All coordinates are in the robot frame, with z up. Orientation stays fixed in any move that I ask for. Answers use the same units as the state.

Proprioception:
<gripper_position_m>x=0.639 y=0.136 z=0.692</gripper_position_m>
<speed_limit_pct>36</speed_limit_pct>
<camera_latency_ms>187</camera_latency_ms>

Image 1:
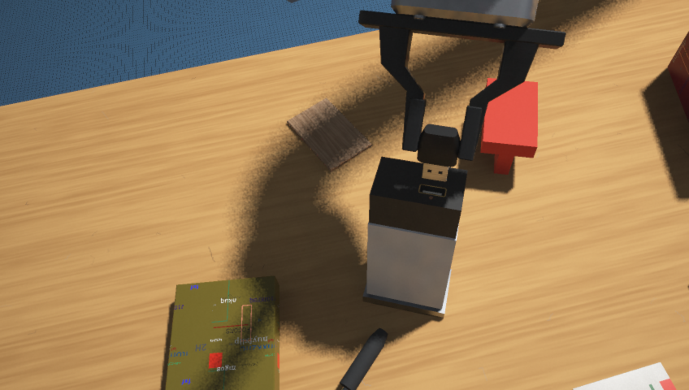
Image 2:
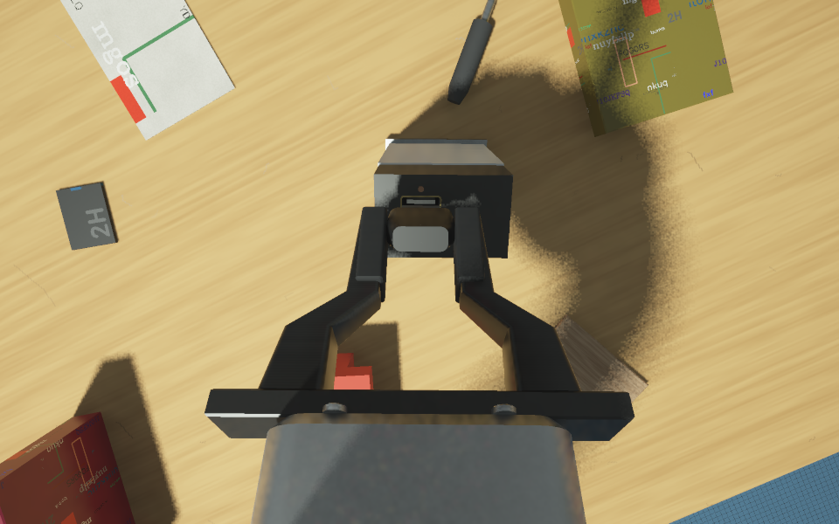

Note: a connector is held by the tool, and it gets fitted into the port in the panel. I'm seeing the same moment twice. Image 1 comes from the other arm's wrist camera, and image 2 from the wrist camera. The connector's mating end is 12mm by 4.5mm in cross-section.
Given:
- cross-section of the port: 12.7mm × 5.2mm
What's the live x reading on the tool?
0.639 m
